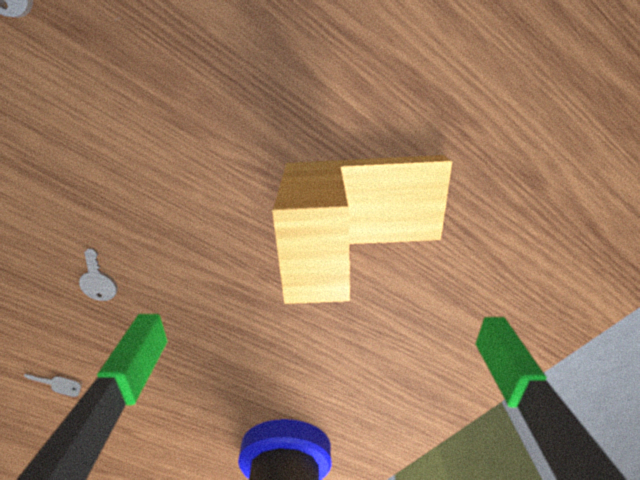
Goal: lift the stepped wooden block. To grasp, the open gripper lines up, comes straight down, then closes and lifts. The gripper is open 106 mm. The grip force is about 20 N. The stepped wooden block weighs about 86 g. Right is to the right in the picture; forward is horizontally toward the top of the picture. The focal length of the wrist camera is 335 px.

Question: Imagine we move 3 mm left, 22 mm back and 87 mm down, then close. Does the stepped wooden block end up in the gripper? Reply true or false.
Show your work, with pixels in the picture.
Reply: Open fingertips: [227, 250] and [405, 251]
Their height above the table: 22 mm
Way in: clear.
The fingers overlap it by 45 mm from their tips.
Width at the pads: 31 mm
Once gripped, the pads press on it head-on.
Weight: about 86 g
Center of mass: [337, 217], 27 mm horizontally from the middle of where it's gripped
The pads can hold that.
Answer: true

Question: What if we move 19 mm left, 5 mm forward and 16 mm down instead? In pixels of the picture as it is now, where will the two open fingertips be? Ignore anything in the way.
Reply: [129, 286] and [413, 289]

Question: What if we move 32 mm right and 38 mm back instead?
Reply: [267, 400] and [535, 401]

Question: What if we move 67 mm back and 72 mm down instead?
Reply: [235, 324] and [405, 325]

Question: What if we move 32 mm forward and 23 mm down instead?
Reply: [170, 214] and [472, 217]

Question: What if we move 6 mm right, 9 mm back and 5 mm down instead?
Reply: [190, 336] and [483, 338]

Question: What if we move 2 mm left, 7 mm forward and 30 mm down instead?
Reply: [185, 262] and [446, 265]

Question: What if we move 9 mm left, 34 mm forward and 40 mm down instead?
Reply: [163, 188] and [433, 191]

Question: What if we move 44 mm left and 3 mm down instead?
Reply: [41, 320] and [348, 323]
